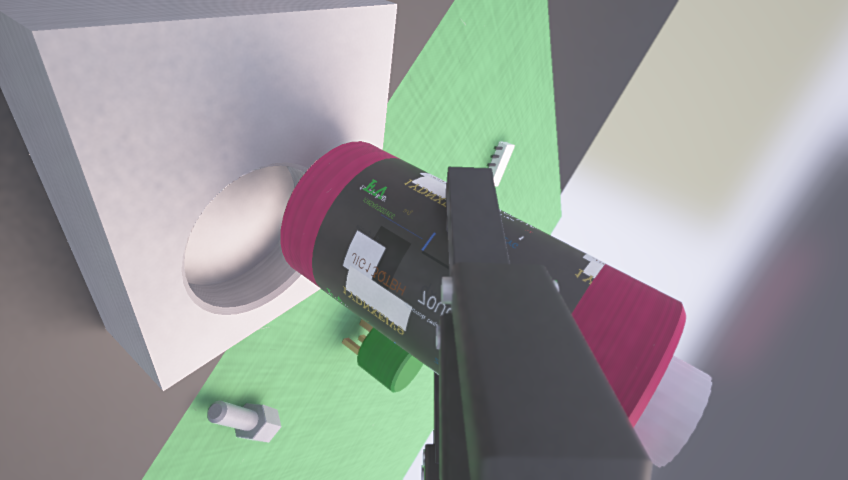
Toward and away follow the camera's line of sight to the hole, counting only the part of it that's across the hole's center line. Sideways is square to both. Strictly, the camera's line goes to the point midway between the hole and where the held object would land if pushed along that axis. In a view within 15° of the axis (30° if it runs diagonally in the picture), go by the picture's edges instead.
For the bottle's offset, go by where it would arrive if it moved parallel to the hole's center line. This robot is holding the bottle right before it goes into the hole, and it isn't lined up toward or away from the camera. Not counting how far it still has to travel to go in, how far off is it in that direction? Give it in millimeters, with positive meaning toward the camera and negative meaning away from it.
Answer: -4.0 mm

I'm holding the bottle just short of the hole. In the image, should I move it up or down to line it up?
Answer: down
